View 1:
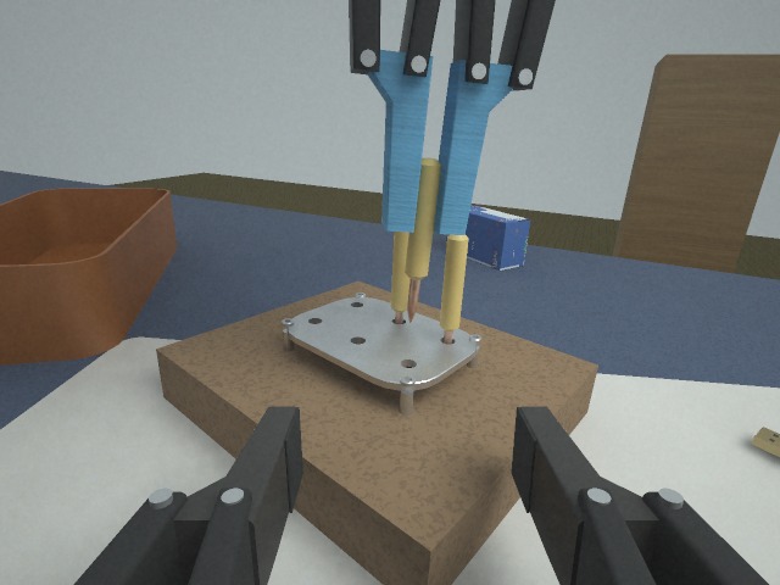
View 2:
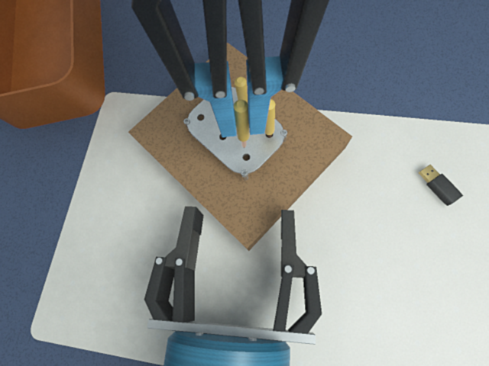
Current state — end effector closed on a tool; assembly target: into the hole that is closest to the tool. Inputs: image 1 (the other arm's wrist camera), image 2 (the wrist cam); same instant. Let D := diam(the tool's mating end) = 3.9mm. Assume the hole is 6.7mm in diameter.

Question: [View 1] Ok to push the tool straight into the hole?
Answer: No. Swing the tool's tail end 3 degrees to the left, pivoting on its tip. Then guide it straight in.
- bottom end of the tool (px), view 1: [410, 322]
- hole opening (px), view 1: [408, 363]
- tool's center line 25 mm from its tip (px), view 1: [417, 261]
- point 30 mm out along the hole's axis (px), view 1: [413, 294]
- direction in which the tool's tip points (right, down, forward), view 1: [-0.09, 0.93, 0.35]
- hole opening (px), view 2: [246, 157]
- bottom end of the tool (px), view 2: [244, 147]
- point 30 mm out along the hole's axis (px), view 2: [243, 142]
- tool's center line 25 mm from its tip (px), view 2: [243, 133]
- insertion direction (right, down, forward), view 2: [0.08, 0.28, 0.96]
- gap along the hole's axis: 18 mm
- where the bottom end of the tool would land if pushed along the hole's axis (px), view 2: [246, 156]
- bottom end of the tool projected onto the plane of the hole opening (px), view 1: [407, 362]
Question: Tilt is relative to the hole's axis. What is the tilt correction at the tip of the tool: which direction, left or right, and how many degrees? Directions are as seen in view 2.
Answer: Right, 3°
